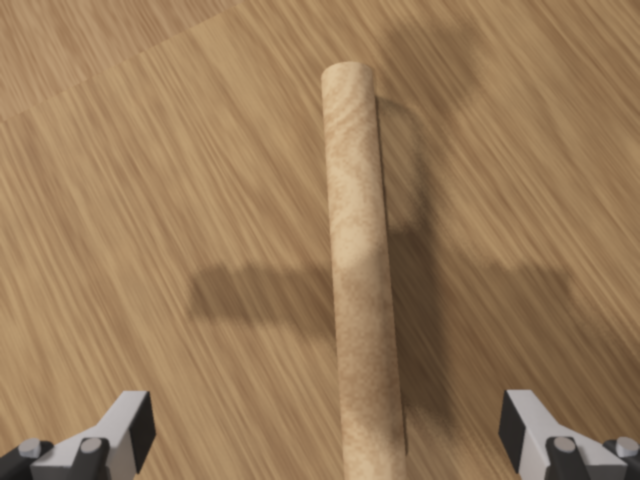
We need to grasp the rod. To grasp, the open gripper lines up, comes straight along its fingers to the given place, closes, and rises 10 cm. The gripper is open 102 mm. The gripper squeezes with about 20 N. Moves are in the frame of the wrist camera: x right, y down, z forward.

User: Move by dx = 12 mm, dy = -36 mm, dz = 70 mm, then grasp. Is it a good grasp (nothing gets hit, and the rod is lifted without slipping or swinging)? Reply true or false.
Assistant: false

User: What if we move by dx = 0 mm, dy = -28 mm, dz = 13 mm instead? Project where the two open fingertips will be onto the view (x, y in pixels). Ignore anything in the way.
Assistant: (166, 312) and (486, 310)

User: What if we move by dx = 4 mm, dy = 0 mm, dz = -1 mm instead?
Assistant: (167, 415) and (517, 414)

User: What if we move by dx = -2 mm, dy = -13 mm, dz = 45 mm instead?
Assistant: (186, 339) and (453, 338)
